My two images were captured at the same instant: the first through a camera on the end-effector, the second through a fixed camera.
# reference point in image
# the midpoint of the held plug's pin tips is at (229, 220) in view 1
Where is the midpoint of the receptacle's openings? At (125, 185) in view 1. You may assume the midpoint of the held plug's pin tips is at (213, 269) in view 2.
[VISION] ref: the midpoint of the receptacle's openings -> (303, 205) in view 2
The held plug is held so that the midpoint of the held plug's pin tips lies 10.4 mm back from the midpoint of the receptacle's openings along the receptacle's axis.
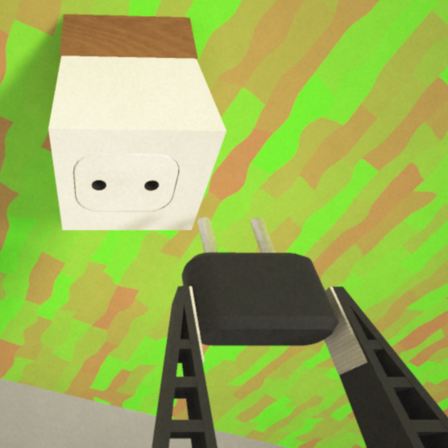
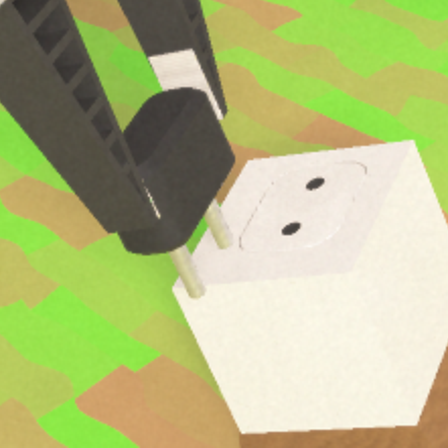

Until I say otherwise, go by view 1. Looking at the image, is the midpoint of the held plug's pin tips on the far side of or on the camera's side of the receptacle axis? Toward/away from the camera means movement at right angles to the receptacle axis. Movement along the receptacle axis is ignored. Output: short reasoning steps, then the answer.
View 1: tip at (229, 220), receptacle at (125, 185)
View 2: tip at (213, 269), receptacle at (303, 205)
Let g be the gap along the axis, d the offset away from view 1's camera, and s the offset to the right in view 1
s ≈ 33.7 mm
In view 1 it looks 14.9 mm out along the axis: 0.71 g + 0.69 d - 0.14 s = 14.9
In view 2 it looks -26.0 mm across the axis (right is positive): -0.97 d - 0.26 s = -26.0
Solving: g = 10.4 mm, d = 17.8 mm
Answer: far side

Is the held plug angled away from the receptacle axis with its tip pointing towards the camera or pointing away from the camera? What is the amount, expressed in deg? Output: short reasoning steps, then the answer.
If it were straight, the held plug would be seen about 55° from end-on
It's seen about 55° from end-on
Its back end leans 55 - 55 = 0°
Answer: 0°

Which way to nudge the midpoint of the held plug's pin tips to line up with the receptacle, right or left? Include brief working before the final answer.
Tip at (229, 220), receptacle at (125, 185)
Gap along the axis ≈ 10.4 mm
Pushed straight in, it lands at (222, 198)
Its miss has a component of 92.7 px right
Scale that way ≈ 2.75 px/mm
Offset = 92.7 / 2.75 = 33.7 mm
Answer: left

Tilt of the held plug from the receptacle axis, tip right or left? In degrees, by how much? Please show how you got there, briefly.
Tip at (229, 220)
30 mm back along its center line: (253, 299)
If it were straight, that would be at (256, 298)
The difference has a component of 2.8 px left
At about 3.53 px/mm, that's 2.8 / 3.53 = 0.8 mm
Its back end leans asin(0.8 / 30) = 2° that way, so its tip points right
Answer: right, 2°

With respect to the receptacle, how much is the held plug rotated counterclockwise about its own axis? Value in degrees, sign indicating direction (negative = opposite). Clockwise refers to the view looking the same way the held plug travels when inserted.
+1
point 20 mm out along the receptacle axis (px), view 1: (128, 230)
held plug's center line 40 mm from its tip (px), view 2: (149, 132)
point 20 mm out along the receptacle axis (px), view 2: (276, 143)
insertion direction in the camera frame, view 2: [0.34, 0.87, 0.37]
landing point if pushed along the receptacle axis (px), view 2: (228, 303)

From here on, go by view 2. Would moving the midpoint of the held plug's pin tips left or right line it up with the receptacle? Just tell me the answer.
right

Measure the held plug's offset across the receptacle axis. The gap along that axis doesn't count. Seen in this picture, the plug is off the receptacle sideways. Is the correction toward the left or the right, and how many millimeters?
Toward the right, 26.9 mm
